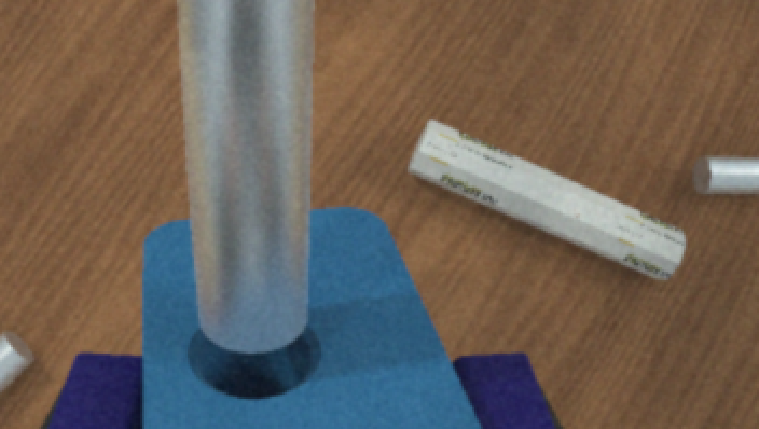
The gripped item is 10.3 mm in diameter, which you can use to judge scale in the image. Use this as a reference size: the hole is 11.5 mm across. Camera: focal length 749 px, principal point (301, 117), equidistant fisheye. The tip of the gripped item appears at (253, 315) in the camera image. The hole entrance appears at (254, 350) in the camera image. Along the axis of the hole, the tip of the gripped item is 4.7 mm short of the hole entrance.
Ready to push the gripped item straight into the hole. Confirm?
Yes. It's lined up and straight, so push it straight in.

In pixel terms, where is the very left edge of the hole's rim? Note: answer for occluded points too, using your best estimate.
(196, 352)

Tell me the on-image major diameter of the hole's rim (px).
116 px

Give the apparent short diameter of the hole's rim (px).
79 px

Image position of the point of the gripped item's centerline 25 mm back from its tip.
(246, 71)

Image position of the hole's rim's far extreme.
(253, 313)

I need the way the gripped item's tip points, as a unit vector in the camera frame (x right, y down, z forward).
[-0.01, 0.90, 0.44]

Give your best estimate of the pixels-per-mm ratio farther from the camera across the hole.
6.9

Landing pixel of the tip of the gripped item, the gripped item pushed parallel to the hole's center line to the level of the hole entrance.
(254, 350)
